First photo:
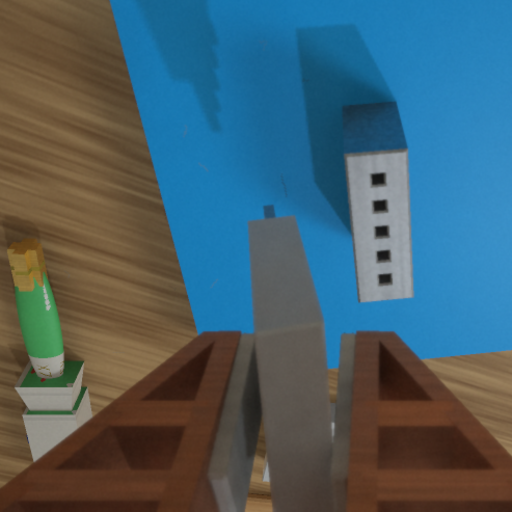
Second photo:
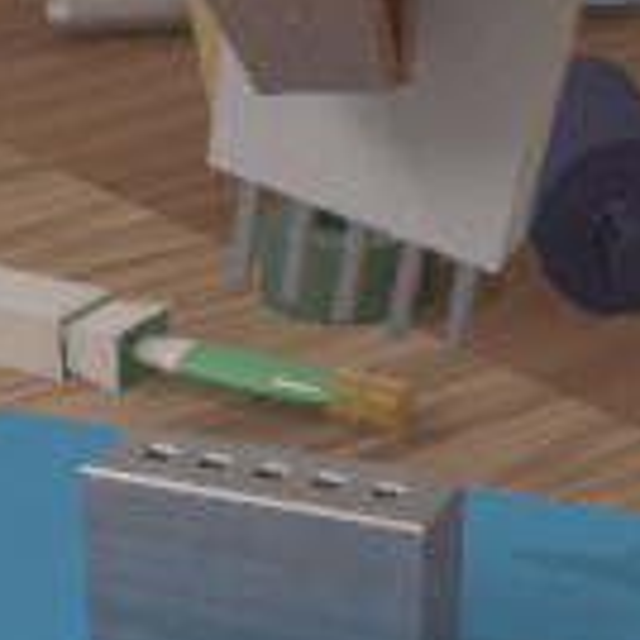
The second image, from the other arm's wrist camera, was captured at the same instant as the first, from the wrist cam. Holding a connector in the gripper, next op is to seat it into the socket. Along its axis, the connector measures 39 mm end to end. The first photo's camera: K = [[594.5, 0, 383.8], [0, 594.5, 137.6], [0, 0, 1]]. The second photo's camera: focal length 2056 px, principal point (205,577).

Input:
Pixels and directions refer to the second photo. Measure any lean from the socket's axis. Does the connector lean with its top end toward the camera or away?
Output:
toward
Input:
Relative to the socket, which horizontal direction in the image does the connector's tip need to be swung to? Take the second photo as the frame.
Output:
Right
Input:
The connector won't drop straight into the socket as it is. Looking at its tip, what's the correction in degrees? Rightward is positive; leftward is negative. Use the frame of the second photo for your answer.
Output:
+8°
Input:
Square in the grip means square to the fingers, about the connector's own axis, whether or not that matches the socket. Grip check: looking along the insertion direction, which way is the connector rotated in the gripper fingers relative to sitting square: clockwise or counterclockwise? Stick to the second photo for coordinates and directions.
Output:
Counterclockwise
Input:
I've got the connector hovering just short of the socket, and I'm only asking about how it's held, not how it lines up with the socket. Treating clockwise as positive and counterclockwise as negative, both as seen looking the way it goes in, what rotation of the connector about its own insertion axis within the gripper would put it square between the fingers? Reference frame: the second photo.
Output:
2°
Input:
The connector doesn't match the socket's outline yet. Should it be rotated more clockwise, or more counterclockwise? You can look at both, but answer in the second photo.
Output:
It should be rotated more counterclockwise.
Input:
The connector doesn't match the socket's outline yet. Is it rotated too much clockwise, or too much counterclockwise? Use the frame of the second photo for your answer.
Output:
It's rotated too much clockwise.
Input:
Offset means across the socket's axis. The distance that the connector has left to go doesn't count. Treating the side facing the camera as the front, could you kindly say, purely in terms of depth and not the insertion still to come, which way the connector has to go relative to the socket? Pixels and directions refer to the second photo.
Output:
Toward the front
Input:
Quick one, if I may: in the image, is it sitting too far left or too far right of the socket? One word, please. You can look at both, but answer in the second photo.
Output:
right
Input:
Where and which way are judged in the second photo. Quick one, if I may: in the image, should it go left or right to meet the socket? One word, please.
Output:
left
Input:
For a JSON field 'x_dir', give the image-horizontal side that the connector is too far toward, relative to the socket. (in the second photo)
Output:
right
